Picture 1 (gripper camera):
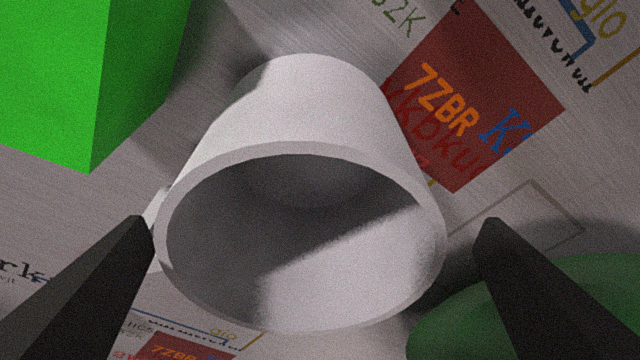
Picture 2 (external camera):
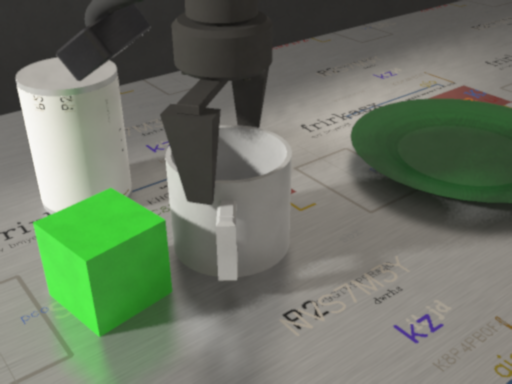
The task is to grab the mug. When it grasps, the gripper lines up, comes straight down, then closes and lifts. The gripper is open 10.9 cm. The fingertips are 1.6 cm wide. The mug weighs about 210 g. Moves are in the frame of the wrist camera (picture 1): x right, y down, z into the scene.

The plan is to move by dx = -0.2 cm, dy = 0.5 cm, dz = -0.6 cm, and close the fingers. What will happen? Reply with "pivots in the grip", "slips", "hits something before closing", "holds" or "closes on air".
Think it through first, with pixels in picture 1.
Open fingertips: [132, 251] and [480, 252]
Their height above the table: 7.2 cm
Way in: clear.
The fingers overlap it by 0.3 cm from their tips.
Width at the pads: 8.7 cm
Once gripped, the pads press on it head-on.
Weight: about 210 g
Center of mass: [293, 181], 0.5 cm horizontally from the middle of where it's gripped
The pads can hold that.
Answer: holds

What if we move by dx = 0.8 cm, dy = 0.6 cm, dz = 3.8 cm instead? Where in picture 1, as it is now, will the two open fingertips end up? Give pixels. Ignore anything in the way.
[214, 230] and [452, 231]

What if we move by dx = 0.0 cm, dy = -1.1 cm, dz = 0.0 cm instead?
[150, 198] and [478, 200]

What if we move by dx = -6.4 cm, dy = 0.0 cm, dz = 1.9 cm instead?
[14, 223] and [292, 224]
